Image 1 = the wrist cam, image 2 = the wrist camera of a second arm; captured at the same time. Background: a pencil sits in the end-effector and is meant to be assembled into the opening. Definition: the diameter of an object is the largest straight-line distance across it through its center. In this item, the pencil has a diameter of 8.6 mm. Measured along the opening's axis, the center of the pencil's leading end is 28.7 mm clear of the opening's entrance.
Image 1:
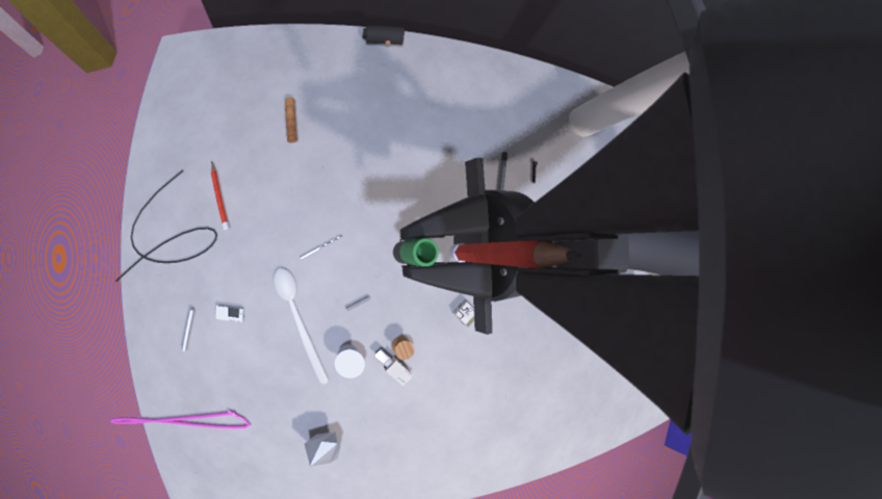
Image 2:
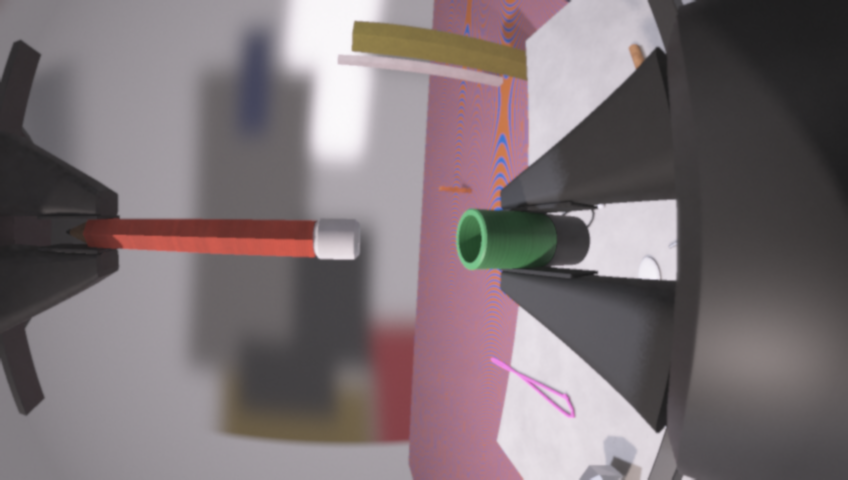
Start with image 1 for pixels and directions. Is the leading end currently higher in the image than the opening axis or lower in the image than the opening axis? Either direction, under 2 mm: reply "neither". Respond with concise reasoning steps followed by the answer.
Leading end at (456, 252), opening at (426, 252)
Gap along the axis ≈ 28.7 mm
Pushed straight in, it lands at (432, 252)
Its miss has a component of 0.1 px toward the bottom of the picture
Scale that way ≈ 1.76 px/mm
Offset = 0.1 / 1.76 = 0.1 mm
=> neither

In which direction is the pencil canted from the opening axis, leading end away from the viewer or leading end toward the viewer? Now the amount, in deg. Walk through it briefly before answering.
Leading end at (456, 252)
50 mm back along its center line: (499, 253)
If it were straight, that would be at (522, 253)
The difference has a component of 21.1 px toward the viewer
At about 2.21 px/mm, that's 21.1 / 2.21 = 9.5 mm
Its rear end leans asin(9.5 / 50) = 11° that way, so its leading end points away from the viewer
=> 11° away

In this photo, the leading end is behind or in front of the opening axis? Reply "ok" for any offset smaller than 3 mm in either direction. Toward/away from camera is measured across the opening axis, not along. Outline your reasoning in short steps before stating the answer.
Image 1: leading end at (456, 252), opening at (426, 252)
Image 2: leading end at (359, 239), opening at (469, 239)
Let g be the gap along the axis, d the offset away from image 1's camera, and s the offset downward in image 1
s ≈ 0.1 mm
In image 1 it looks 15.1 mm out along the axis: 0.39 g + 0.92 d = 15.1
In image 2 it looks 23.2 mm out along the axis: 0.88 g - 0.48 d + 0.04 s = 23.2
Solving: g = 28.7 mm, d = 4.3 mm
=> Behind
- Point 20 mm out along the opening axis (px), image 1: (441, 252)
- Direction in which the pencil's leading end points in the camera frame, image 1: [-0.25, 0.00, 0.97]
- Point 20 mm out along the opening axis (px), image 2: (393, 237)
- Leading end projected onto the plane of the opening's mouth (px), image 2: (477, 240)

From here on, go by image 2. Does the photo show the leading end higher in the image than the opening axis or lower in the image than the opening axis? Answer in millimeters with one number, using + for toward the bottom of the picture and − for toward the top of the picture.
0.4
